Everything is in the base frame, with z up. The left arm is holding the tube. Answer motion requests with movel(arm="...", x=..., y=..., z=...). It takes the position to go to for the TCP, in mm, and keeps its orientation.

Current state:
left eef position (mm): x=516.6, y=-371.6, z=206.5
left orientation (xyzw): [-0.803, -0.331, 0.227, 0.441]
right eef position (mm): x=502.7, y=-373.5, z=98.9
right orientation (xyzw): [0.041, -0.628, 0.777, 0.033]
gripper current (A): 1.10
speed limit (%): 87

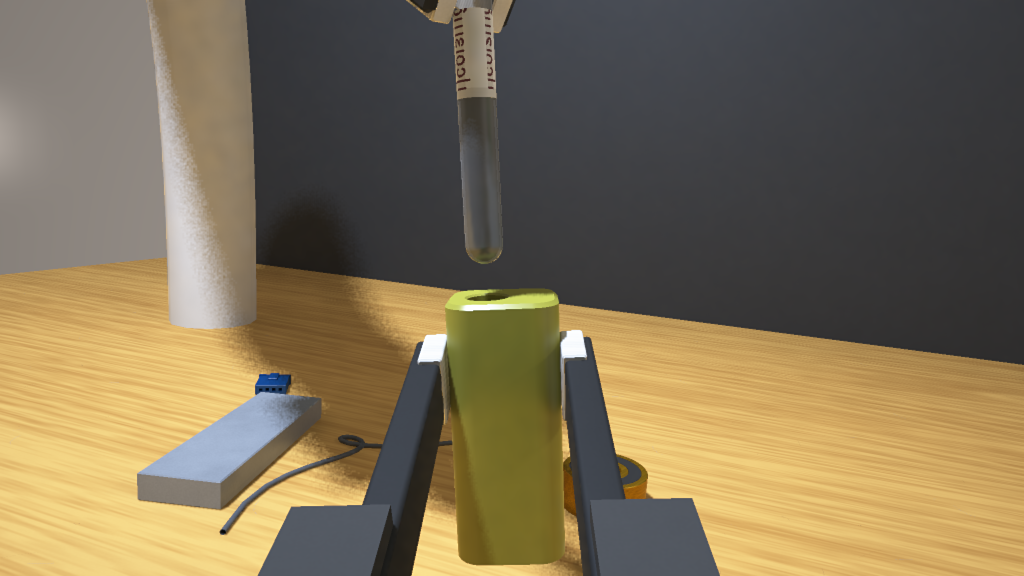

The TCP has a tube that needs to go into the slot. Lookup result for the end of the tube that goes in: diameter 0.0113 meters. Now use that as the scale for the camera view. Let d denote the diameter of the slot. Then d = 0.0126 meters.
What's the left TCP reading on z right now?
206.5
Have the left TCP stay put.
movel(arm="left", x=516.6, y=-371.6, z=206.5)
